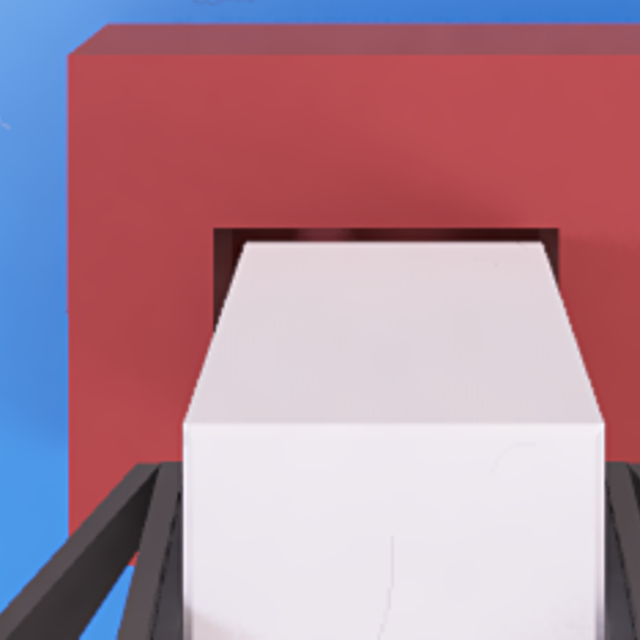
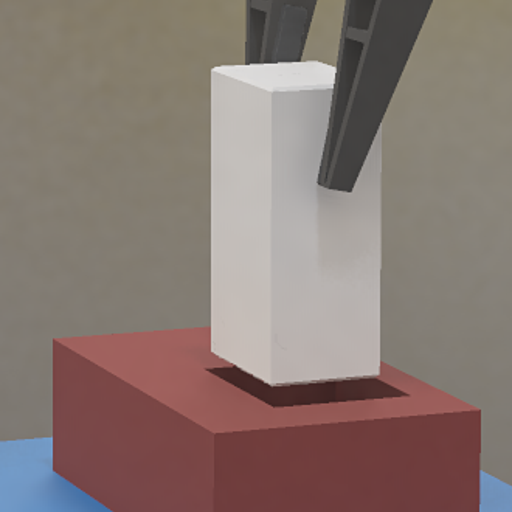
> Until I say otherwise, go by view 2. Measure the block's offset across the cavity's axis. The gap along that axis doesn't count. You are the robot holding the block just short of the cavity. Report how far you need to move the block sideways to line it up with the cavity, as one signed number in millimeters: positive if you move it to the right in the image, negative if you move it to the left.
+1.9 mm
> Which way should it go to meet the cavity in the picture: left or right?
Right
